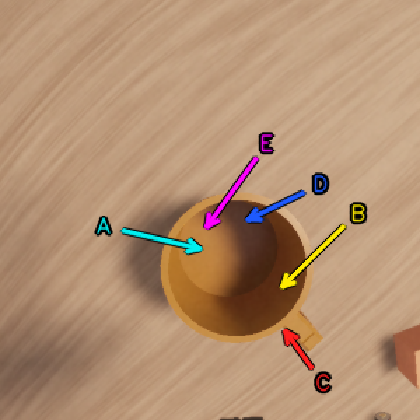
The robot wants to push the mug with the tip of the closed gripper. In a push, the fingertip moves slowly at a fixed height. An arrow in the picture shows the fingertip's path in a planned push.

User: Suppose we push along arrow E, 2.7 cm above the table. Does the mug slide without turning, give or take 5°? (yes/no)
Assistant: no
